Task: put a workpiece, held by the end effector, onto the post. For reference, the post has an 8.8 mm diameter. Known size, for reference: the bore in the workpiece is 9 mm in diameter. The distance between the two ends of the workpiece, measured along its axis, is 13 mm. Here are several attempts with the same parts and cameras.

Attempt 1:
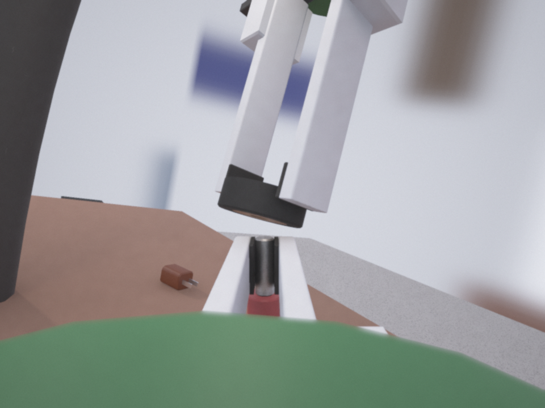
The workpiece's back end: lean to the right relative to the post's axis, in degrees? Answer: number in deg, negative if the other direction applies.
15
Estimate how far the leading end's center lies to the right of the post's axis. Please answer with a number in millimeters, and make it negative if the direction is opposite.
-2.3
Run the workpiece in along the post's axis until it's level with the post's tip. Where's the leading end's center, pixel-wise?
(259, 236)
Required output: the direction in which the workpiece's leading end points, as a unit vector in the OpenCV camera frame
[-0.26, 0.96, -0.11]
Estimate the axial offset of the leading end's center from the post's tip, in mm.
8.7

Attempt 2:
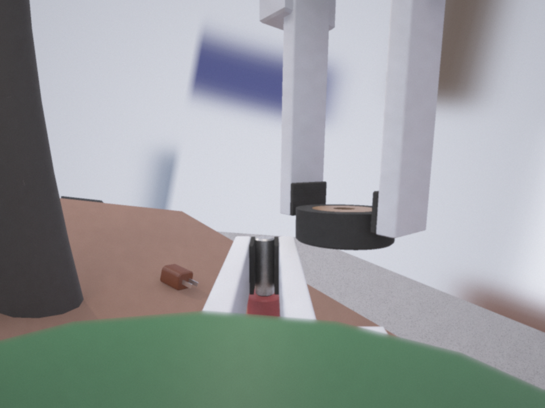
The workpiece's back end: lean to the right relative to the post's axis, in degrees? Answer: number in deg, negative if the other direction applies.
0
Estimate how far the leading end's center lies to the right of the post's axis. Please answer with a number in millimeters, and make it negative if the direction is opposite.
34.1
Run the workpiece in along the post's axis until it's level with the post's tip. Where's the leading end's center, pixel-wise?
(343, 242)
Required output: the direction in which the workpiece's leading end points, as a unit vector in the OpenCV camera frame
[0.00, 1.00, 0.09]
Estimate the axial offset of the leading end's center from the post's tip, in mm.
1.3

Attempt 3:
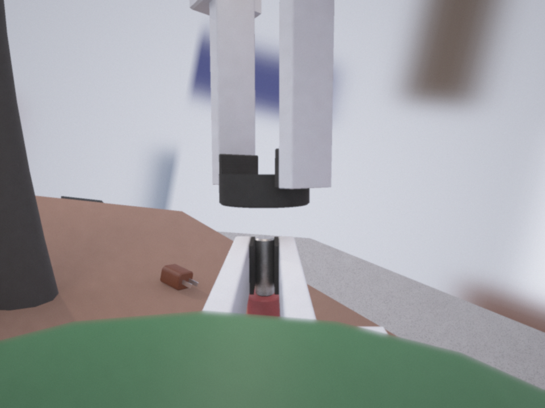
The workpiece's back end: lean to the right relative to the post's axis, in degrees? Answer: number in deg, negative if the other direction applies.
0
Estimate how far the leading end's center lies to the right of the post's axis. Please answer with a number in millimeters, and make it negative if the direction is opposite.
0.0
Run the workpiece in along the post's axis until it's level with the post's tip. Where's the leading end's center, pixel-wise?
(264, 237)
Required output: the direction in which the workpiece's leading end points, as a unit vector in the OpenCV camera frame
[0.00, 1.00, 0.10]
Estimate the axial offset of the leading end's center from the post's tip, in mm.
15.4

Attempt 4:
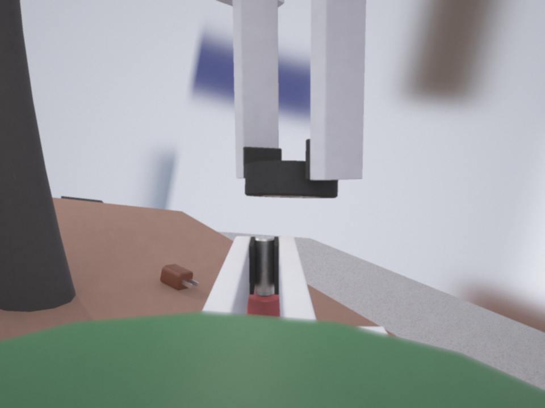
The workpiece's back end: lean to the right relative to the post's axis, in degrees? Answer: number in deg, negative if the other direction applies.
1
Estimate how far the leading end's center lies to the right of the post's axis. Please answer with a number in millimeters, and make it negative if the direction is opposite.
11.5
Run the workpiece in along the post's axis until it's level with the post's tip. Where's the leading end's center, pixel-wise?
(290, 239)
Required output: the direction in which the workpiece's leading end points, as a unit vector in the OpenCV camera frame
[-0.03, 1.00, 0.00]
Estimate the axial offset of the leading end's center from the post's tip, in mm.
18.7

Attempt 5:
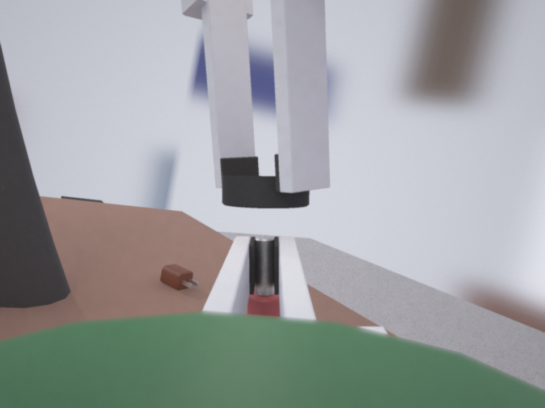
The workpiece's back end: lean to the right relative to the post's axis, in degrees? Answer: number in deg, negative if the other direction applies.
1
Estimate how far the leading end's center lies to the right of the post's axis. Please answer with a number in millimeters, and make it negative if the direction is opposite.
0.5
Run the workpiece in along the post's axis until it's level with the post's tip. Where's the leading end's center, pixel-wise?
(265, 235)
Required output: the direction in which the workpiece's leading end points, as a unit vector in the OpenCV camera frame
[-0.02, 1.00, 0.08]
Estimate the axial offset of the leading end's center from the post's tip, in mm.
14.5

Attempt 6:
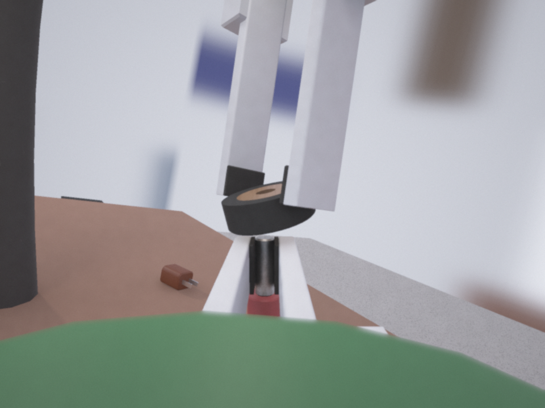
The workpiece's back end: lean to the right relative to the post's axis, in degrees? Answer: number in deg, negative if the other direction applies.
-13
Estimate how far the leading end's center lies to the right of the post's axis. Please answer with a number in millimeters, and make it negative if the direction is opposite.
3.4
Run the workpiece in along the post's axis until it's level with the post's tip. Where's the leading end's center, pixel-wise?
(272, 237)
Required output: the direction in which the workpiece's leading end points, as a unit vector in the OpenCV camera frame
[0.22, 0.95, 0.22]
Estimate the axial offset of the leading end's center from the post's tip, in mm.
8.3

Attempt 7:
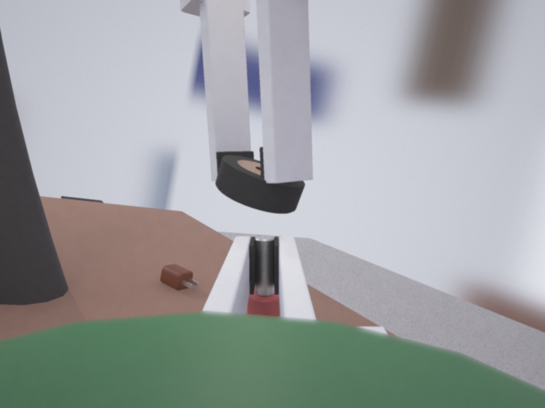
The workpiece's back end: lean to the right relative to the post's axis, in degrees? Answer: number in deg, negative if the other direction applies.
18
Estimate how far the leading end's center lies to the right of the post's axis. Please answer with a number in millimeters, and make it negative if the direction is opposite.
-4.0
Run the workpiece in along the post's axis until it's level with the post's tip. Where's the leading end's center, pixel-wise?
(256, 233)
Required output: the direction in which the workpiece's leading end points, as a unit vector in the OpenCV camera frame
[-0.32, 0.90, 0.29]
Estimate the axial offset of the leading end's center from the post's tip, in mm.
18.2
